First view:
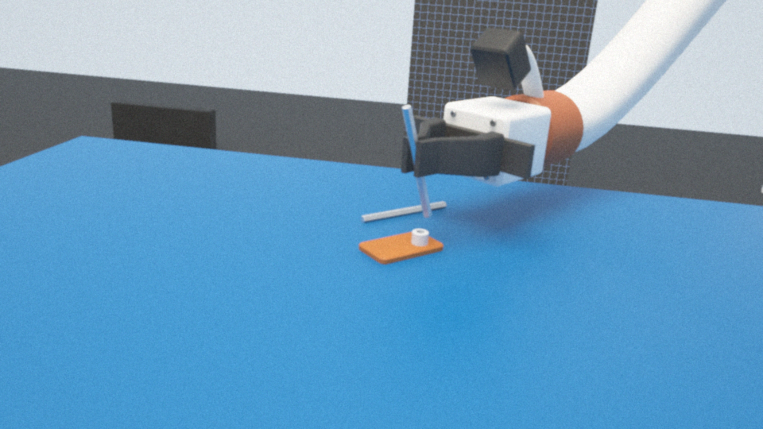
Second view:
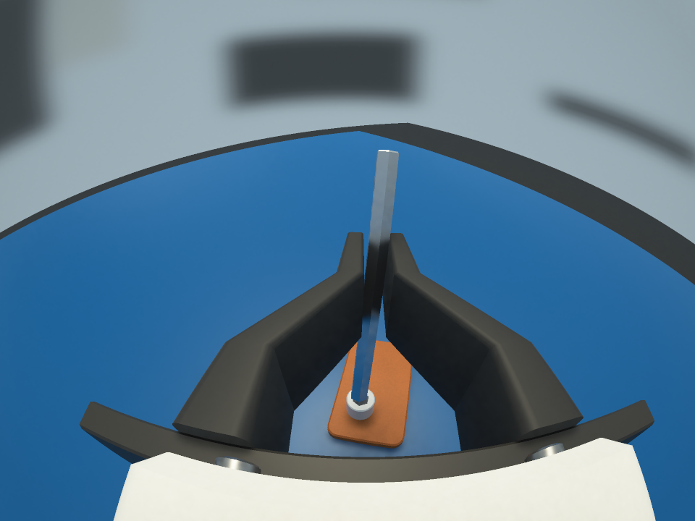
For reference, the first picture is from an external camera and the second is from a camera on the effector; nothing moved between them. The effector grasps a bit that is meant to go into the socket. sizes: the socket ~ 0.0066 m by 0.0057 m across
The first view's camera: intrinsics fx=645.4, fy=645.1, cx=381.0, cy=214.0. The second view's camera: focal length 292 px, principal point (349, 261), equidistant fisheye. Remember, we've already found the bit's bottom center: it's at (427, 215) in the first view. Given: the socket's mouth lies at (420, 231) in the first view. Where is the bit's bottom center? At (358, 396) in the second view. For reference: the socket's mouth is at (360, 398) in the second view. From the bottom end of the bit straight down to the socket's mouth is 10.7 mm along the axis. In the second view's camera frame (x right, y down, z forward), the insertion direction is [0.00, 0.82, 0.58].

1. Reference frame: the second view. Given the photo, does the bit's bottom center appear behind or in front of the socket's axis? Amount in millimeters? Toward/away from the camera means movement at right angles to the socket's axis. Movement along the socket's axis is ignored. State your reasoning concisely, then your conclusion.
The second view: bottom at (358, 396), socket at (360, 398)
The first view: bottom at (427, 215), socket at (420, 231)
Let g be the gap along the axis, d the offset away from the second view's camera, and s the offset to the right in the second view
s ≈ -0.8 mm
In the second view it looks 0.7 mm out along the axis: 0.47 g + 0.88 d + 0.01 s = 0.7
In the first view it looks 11.1 mm out along the axis: 0.93 g - 0.27 d + 0.24 s = 11.1
Solving: g = 10.7 mm, d = -4.9 mm
Answer: in front, 4.9 mm
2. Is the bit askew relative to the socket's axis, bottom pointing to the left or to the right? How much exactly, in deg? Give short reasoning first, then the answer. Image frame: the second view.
Bottom at (358, 396)
50 mm back along its center line: (376, 259)
If it were straight, that would be at (364, 288)
The difference has a component of 11.7 px to the right
At about 4.05 px/mm, that's 11.7 / 4.05 = 2.9 mm
Its back end leans asin(2.9 / 50) = 3° that way, so its bottom points to the left
Answer: left, 3°
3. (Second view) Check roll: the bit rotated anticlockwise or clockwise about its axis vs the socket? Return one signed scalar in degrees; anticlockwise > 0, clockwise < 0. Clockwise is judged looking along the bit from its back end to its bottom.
11
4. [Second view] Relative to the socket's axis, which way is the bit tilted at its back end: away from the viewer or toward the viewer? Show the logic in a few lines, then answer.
If it were straight, the bit would be seen about 28° from end-on
It's seen about 46° from end-on
Its back end leans 46 - 28 = 18° away from the viewer, so its bottom points toward the viewer
Answer: away
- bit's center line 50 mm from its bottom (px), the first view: (414, 148)
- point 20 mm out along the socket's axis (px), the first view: (423, 203)
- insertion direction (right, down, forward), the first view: [-0.06, 0.94, 0.34]
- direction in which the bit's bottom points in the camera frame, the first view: [0.20, 0.85, 0.49]
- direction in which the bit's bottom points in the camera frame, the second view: [-0.08, 0.95, 0.31]
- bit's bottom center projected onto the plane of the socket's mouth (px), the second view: (357, 409)
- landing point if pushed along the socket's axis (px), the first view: (426, 230)
